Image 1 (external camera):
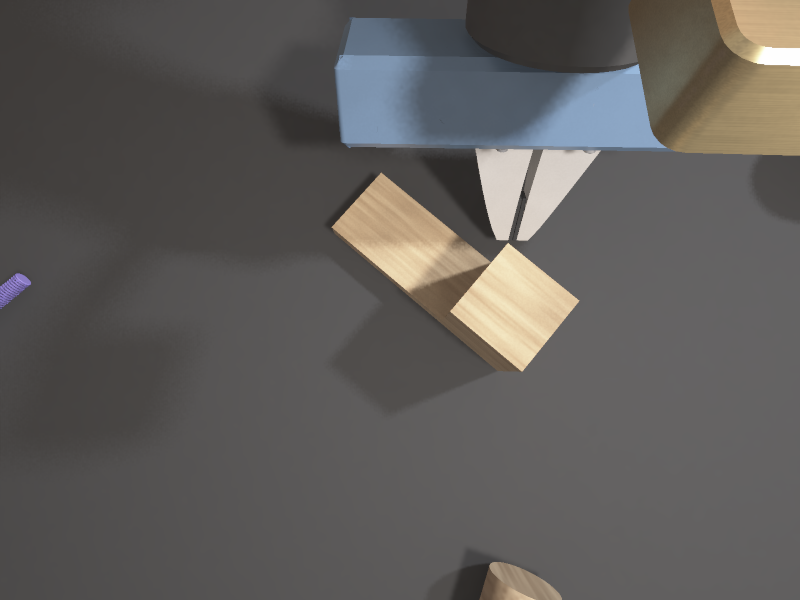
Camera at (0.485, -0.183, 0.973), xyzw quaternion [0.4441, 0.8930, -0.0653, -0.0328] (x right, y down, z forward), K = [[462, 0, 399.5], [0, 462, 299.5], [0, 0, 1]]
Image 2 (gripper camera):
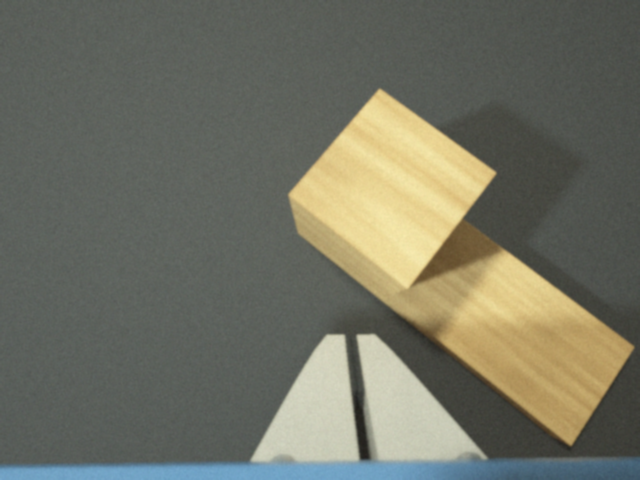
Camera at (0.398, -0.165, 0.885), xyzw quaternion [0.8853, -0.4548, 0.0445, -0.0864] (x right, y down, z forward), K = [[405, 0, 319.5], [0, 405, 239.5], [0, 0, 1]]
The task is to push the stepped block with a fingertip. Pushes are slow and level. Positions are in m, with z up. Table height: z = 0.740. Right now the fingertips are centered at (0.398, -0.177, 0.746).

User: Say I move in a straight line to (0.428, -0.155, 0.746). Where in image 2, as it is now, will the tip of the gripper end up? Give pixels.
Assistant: (346, 232)

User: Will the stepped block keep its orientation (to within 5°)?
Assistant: No.

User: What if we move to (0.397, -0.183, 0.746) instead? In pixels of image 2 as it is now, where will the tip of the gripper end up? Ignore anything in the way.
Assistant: (362, 354)

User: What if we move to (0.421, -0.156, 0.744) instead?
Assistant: (337, 250)

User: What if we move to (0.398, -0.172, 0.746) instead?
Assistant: (337, 332)
